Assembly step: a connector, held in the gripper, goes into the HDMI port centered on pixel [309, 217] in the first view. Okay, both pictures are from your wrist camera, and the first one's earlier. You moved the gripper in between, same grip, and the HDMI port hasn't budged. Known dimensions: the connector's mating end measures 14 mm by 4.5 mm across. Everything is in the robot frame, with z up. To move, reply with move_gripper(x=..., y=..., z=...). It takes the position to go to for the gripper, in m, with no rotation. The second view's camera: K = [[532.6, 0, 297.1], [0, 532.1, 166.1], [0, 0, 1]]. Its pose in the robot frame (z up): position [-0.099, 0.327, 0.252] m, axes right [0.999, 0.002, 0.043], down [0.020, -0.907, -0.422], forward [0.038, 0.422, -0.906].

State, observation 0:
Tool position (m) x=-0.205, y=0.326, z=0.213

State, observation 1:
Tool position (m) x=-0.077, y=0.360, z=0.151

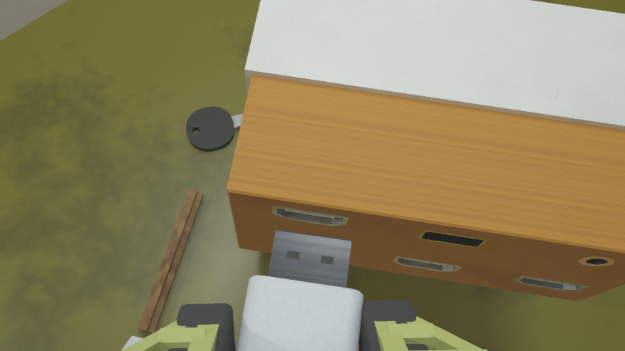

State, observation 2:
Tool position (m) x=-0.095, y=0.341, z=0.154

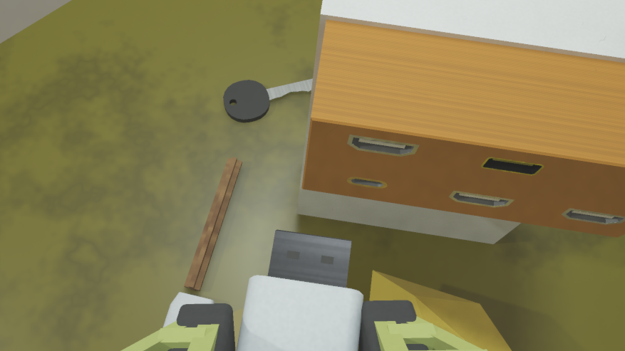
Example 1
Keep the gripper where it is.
move_gripper(x=-0.095, y=0.341, z=0.154)

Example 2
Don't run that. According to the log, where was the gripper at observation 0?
x=-0.205, y=0.326, z=0.213
